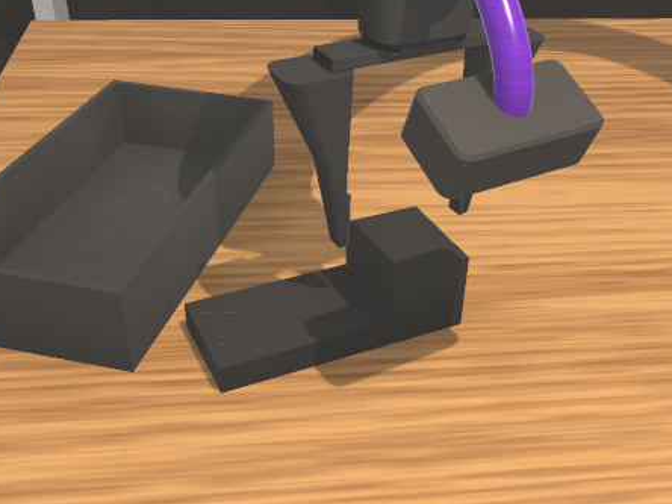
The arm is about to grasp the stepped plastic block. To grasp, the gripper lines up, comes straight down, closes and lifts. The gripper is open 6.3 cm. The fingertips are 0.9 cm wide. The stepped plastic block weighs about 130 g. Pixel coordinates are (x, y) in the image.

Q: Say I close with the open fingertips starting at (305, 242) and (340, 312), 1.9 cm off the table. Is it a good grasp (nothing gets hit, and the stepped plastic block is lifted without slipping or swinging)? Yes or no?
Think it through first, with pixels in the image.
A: Way in: clear.
Between the pads: nothing. They close 0.5 cm short of it.
Answer: No
